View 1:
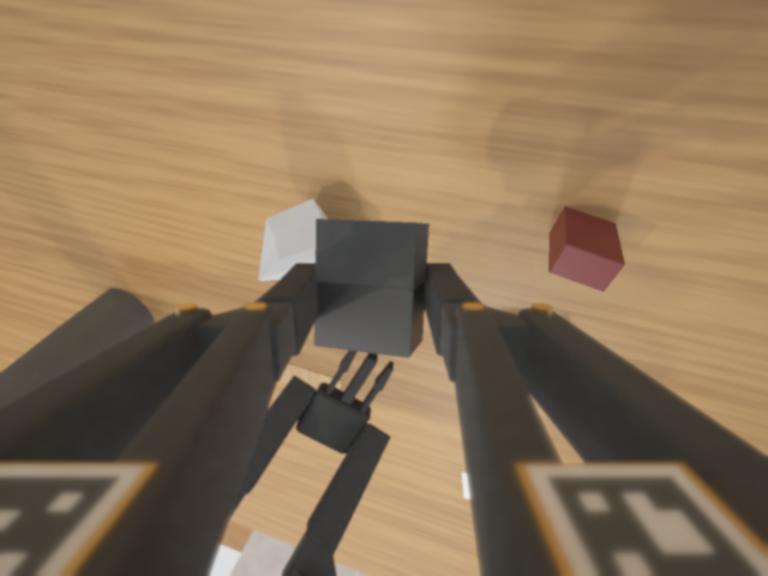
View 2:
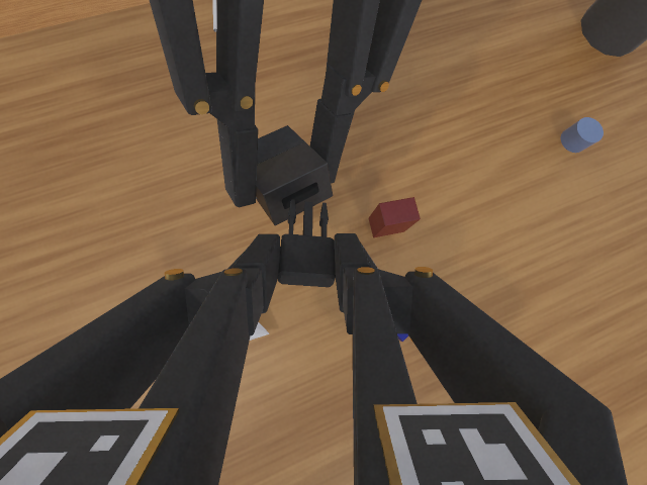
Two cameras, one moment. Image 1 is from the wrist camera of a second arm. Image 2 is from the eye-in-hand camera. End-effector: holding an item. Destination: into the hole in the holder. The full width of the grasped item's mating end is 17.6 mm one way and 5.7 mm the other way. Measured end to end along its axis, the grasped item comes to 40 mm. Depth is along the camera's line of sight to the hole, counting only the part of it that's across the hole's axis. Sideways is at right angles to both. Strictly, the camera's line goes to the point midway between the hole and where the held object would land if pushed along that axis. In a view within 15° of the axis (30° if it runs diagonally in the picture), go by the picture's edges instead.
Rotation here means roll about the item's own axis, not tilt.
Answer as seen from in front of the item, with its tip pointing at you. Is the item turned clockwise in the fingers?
no
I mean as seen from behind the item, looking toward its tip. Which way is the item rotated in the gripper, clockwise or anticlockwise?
clockwise
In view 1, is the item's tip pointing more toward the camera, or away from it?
toward
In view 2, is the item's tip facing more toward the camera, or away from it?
away
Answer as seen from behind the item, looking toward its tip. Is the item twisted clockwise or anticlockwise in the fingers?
clockwise
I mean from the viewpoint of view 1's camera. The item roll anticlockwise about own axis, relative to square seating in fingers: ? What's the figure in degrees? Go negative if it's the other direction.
9
